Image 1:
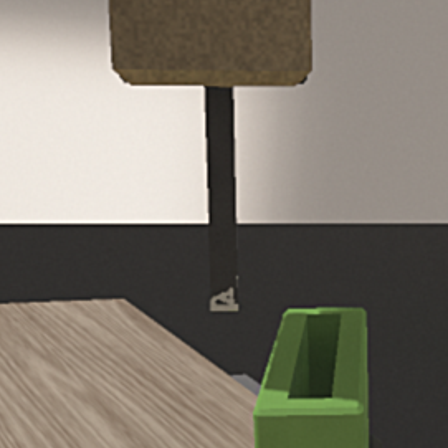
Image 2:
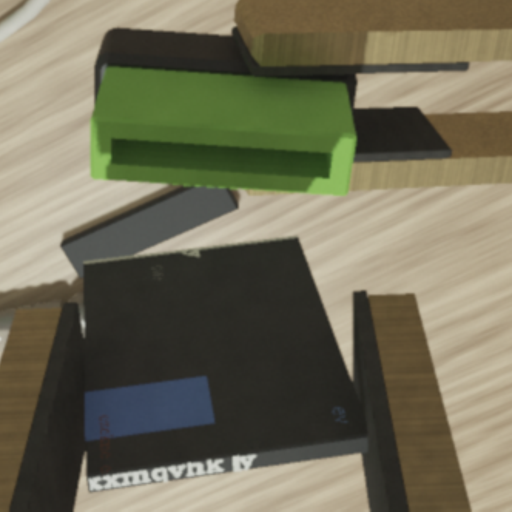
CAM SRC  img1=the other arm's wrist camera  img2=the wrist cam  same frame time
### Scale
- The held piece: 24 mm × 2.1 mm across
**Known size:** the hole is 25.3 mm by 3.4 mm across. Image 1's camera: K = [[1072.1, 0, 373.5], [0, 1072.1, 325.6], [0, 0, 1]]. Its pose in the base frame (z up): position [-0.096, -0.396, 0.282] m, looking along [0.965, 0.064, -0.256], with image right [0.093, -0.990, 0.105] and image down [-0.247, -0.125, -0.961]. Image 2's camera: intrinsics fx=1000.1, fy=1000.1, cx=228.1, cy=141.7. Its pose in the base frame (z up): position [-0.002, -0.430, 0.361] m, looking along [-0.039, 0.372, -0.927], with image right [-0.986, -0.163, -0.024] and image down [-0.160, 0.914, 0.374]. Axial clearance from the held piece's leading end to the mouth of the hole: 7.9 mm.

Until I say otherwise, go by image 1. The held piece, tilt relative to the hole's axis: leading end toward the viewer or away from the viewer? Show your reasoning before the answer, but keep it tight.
If it were straight, the held piece would be seen about 78° from end-on
It's seen about 69° from end-on
Its back end leans 78 - 69 = 9° toward the viewer, so its leading end points away from the viewer
=> away
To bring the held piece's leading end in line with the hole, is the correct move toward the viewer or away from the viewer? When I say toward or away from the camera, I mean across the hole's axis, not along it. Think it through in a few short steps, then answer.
Image 1: leading end at [225, 258], hole at [317, 350]
Image 2: leading end at [192, 255], hole at [221, 158]
Let g be the gap along the axis, d the offset away from image 1's camera, and s the offset to the right in image 1
s ≈ -7.8 mm
In image 1 it looks 8.5 mm out along the axis: 0.96 g + 0.29 d + 0.01 s = 8.5
In image 2 it looks -2.7 mm across the axis (right is positive): -1.0 d - 0.08 s = -2.7
Solving: g = 7.9 mm, d = 3.3 mm
=> toward
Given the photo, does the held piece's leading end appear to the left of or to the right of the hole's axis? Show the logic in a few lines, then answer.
Leading end at [225, 258], hole at [317, 350]
Gap along the axis ≈ 7.9 mm
Pushed straight in, it lands at [230, 344]
Its miss has a component of 87.4 px to the left
Scale that way ≈ 11.24 px/mm
Offset = 87.4 / 11.24 = 7.8 mm
=> left
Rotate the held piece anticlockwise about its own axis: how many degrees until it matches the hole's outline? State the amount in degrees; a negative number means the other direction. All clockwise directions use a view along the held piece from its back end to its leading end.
-7
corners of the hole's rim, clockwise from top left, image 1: [307, 314], [341, 313], [331, 398], [287, 399]
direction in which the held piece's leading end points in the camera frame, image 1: [-0.03, 0.91, 0.41]
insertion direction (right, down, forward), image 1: [0.02, 0.96, 0.27]
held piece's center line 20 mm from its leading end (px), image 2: [214, 371]
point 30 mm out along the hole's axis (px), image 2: [212, 327]
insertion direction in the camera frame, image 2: [0.02, -0.48, 0.88]
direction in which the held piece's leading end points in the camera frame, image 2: [-0.14, -0.45, 0.88]
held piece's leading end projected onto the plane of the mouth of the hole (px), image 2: [195, 216]
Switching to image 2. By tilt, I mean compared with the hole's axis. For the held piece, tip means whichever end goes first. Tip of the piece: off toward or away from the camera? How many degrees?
Away, 3°
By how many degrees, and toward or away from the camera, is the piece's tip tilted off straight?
3 degrees, away from the camera.
